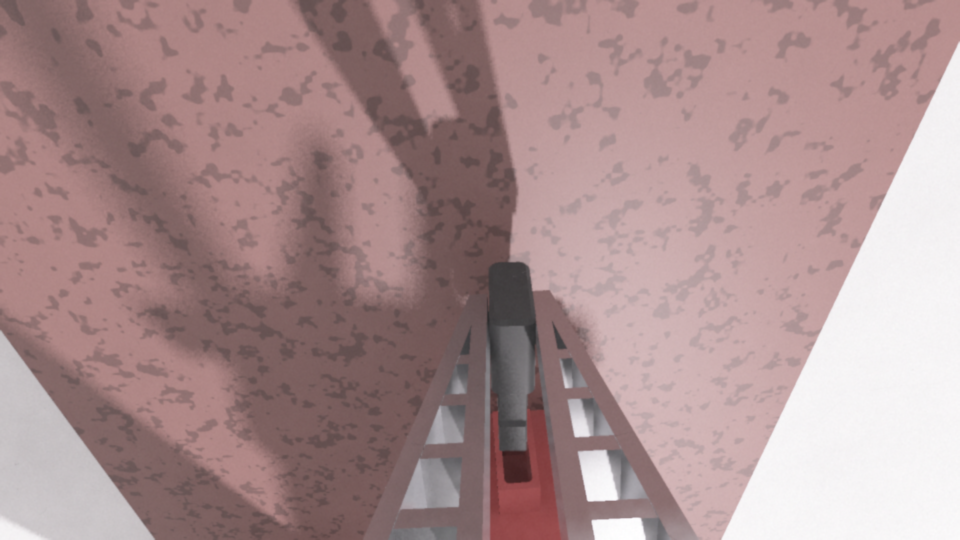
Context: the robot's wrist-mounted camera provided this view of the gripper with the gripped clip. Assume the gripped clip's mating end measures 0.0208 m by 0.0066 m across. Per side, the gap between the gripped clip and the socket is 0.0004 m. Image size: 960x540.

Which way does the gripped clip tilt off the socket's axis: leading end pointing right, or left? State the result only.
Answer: left

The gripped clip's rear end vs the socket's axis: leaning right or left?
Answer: right

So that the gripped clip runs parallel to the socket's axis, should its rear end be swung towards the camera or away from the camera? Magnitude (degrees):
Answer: towards, 8°

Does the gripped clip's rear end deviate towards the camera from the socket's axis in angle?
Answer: no

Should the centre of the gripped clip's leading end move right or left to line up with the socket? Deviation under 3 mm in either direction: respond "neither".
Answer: neither

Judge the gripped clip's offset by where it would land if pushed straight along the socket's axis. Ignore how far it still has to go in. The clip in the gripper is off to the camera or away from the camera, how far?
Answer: To the camera, 3.3 mm.

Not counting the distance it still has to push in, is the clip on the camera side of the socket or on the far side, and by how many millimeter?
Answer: On the camera side, 3.3 mm.

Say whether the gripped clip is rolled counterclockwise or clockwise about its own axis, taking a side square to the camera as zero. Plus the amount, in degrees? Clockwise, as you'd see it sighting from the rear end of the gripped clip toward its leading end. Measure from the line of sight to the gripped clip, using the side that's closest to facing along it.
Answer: counterclockwise, 2°
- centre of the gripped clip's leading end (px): (511, 421)
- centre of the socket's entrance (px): (515, 447)
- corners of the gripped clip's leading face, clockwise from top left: (497, 396), (522, 395), (526, 450), (499, 450)
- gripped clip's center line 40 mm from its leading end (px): (510, 289)
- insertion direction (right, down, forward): [0.06, 0.78, 0.63]
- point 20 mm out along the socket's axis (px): (513, 400)
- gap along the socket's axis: 15.8 mm
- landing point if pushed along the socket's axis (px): (512, 457)
